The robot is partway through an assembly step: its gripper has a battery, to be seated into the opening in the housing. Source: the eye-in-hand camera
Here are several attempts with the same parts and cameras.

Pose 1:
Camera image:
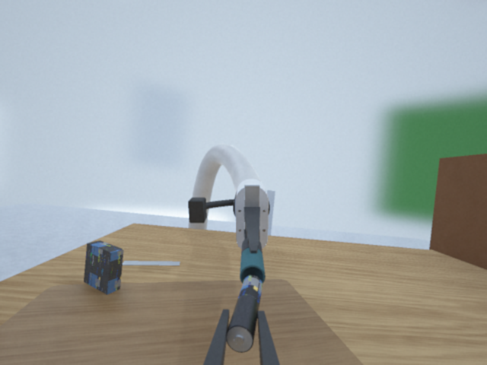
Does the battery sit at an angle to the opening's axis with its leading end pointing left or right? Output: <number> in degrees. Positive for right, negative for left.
+9
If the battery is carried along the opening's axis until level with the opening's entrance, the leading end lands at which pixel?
(252, 281)
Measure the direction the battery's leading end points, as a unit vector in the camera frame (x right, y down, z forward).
[0.18, -0.05, 0.98]

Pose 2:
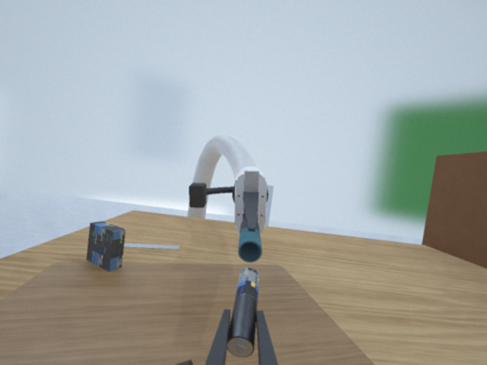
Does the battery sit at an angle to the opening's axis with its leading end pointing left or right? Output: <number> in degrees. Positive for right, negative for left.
+6
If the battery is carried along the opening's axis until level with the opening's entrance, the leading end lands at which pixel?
(249, 263)
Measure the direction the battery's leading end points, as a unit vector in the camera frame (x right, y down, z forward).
[0.12, -0.28, 0.95]

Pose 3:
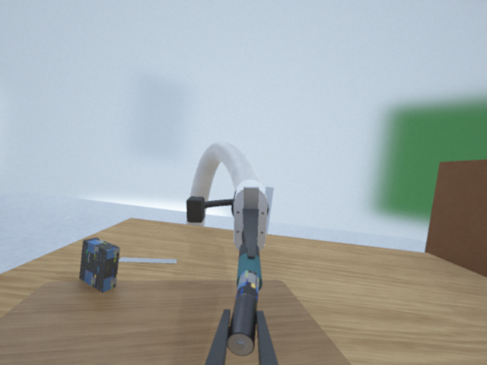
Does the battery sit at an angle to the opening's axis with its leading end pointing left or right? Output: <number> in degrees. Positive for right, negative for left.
+6
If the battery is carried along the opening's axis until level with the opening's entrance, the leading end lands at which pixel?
(249, 278)
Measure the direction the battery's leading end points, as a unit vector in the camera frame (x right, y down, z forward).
[0.12, -0.20, 0.97]

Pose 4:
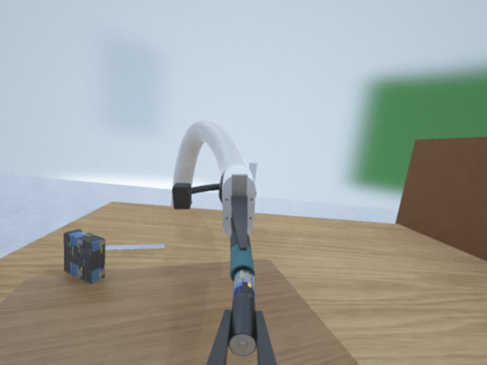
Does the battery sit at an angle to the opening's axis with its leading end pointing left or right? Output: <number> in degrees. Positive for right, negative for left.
+4
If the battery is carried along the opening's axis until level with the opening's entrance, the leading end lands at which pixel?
(243, 272)
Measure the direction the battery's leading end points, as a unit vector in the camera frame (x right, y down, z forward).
[0.02, -0.20, 0.98]

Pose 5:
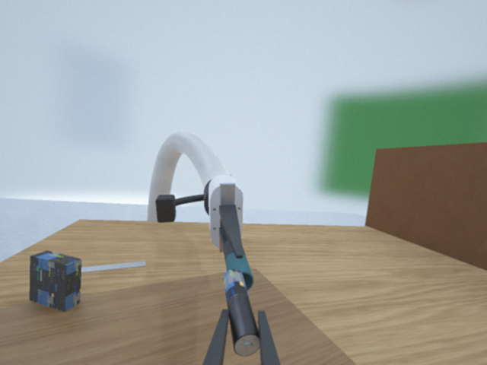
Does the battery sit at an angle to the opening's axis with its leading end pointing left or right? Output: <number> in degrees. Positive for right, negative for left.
0
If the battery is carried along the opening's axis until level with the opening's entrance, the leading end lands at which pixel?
(232, 274)
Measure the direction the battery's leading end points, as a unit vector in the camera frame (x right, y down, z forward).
[-0.19, -0.23, 0.95]

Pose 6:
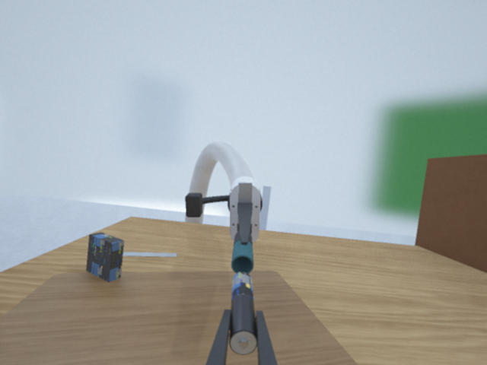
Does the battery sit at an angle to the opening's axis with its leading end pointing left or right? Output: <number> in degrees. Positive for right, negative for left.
-2
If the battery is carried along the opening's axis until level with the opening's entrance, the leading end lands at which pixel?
(242, 262)
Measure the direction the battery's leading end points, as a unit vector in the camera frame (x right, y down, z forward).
[-0.02, -0.14, 0.99]
